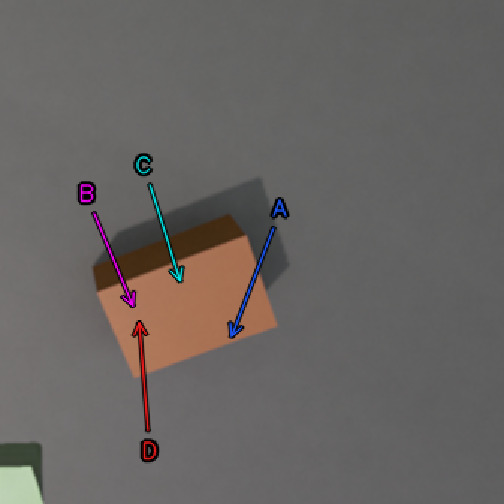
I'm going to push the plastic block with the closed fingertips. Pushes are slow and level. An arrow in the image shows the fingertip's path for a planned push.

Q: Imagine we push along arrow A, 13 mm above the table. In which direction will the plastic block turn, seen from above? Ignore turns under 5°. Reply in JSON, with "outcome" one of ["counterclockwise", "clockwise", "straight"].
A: {"outcome": "clockwise"}
